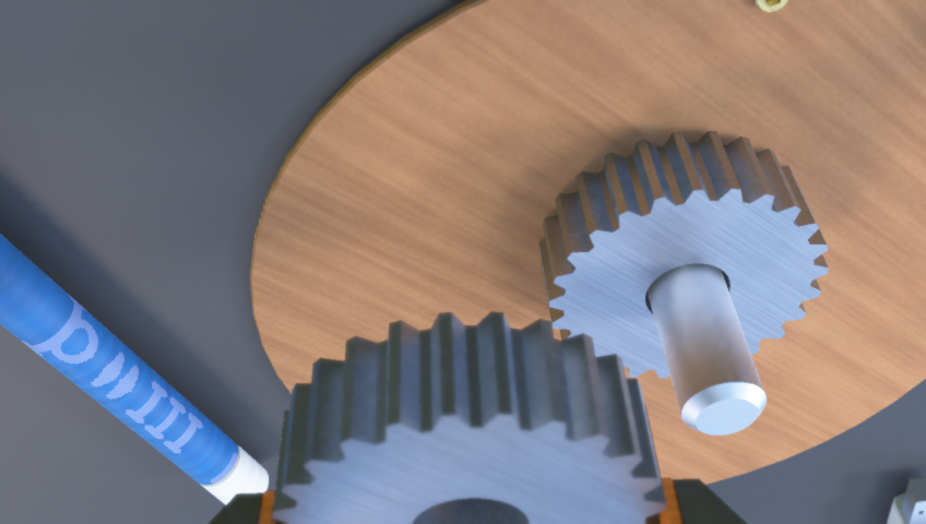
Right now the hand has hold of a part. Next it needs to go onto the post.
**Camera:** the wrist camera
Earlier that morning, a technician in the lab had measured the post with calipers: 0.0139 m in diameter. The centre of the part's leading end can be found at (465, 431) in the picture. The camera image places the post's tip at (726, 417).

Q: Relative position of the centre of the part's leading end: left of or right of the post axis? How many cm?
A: 3.87 cm left
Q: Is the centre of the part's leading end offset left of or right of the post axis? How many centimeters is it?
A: 3.87 cm left
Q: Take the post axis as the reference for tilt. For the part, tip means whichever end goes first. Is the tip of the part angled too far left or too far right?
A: Too far right
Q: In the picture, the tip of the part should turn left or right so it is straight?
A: left
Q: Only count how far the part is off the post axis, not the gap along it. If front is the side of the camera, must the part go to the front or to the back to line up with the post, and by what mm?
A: To the back, 25.4 mm.
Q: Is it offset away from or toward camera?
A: Toward
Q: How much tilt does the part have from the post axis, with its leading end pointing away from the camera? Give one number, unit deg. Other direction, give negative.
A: 1.0
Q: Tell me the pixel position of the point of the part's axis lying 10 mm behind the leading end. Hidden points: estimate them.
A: (468, 493)
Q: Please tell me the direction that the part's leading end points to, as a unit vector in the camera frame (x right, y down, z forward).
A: [-0.04, -0.71, 0.70]
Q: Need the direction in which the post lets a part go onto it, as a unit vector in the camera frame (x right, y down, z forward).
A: [-0.07, -0.72, 0.69]
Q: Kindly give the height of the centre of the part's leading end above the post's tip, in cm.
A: 1.06
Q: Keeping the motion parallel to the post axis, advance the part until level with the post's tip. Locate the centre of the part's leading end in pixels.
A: (460, 371)
